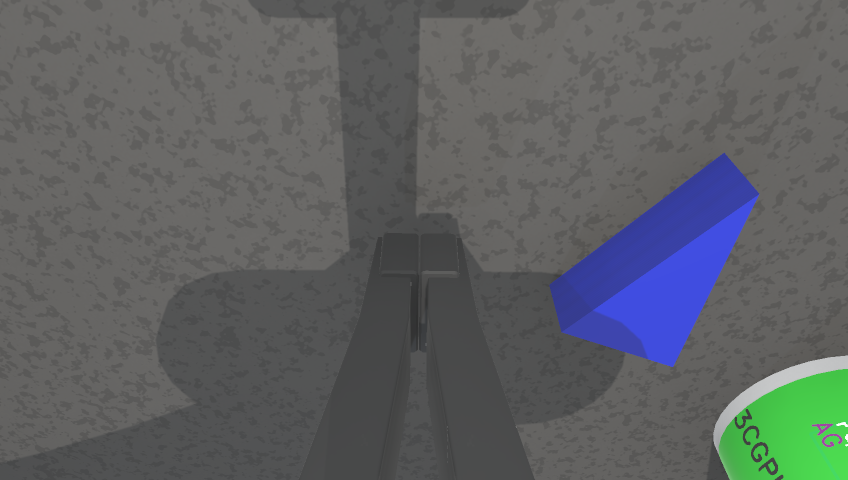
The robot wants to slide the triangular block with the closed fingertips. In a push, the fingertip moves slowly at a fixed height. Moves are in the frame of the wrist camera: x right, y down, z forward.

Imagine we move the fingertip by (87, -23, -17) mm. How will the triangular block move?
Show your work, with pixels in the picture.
The push goes from (419, 274) to (815, 174).
In the picture, it goes mostly right.
The center of mass is at (647, 280). Projected to the push's height, it's at (651, 289).
The push's line passes above the center of mass.
Pushing right, above the center of mass, turns it clockwise.
Answer: It slides, and turns clockwise by about 25° (seen from above).

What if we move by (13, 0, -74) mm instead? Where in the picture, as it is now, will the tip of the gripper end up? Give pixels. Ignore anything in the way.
(524, 310)

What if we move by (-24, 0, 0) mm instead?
(324, 274)

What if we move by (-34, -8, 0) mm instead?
(281, 242)
